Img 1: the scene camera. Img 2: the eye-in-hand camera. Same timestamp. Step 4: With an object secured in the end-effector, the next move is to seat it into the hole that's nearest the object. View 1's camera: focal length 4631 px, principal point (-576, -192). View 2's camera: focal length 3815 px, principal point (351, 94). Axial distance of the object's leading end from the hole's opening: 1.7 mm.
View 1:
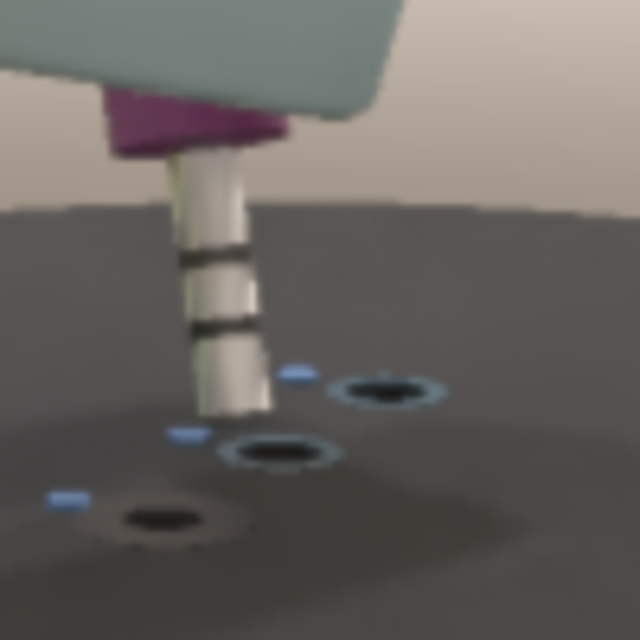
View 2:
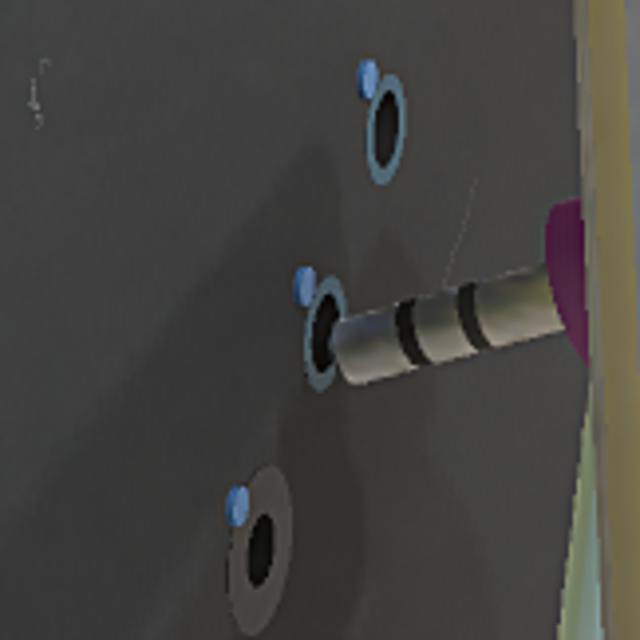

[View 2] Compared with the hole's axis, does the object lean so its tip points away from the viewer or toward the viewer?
away

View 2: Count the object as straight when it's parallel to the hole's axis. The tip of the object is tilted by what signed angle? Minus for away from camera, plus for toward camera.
-6°

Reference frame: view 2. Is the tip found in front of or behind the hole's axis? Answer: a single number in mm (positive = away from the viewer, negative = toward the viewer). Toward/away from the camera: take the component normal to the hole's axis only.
-2

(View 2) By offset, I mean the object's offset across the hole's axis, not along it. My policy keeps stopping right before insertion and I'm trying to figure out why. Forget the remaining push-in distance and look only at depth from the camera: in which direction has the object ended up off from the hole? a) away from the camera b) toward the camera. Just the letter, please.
b

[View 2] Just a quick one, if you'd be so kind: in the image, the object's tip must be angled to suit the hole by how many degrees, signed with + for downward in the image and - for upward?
-19°

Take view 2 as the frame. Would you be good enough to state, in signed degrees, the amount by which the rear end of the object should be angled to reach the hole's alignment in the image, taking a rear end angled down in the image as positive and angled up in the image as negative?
+19°

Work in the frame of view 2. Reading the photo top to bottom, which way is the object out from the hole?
Toward the bottom

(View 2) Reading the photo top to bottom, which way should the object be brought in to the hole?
Toward the top
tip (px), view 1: (237, 425)
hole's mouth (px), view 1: (279, 453)
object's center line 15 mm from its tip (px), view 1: (197, 124)
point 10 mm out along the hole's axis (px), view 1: (277, 255)
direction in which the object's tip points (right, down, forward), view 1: [0.10, 0.97, -0.21]
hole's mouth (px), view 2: (324, 333)
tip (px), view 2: (339, 354)
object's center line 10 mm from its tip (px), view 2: (513, 307)
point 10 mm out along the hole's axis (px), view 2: (506, 352)
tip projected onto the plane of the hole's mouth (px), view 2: (308, 350)
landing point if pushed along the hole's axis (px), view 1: (237, 458)

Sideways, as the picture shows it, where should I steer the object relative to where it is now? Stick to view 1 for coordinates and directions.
Further right

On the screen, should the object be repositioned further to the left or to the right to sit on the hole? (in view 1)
It should be repositioned further to the right.
